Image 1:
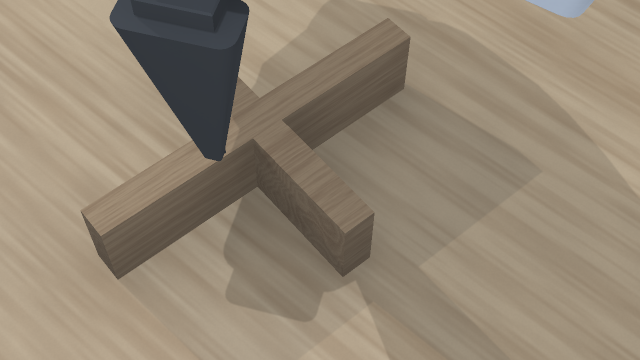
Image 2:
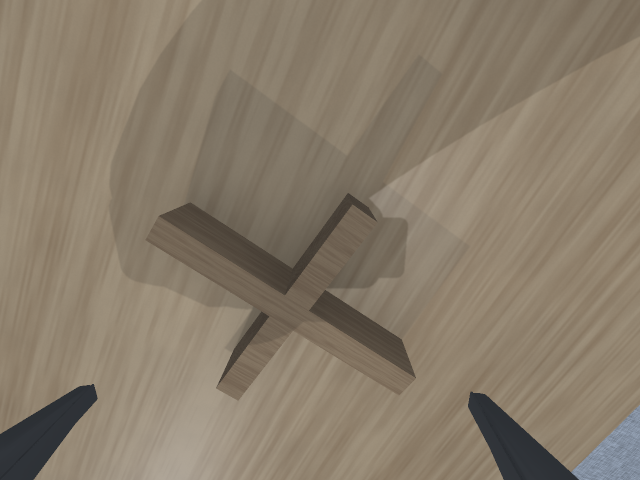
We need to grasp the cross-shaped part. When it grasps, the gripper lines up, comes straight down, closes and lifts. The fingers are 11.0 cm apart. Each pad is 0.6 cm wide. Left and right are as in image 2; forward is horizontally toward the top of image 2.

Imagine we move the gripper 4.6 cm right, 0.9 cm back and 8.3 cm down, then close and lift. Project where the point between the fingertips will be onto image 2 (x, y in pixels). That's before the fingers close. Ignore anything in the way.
(384, 294)

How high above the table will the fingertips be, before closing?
1.5 cm

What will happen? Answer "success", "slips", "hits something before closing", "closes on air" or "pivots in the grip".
hits something before closing

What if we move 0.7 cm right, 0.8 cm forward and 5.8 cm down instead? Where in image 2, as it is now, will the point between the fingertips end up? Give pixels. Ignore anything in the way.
(312, 283)

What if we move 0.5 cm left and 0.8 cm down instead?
(268, 375)

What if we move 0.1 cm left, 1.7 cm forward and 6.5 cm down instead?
(295, 260)

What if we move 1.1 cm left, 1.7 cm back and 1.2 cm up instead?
(237, 477)
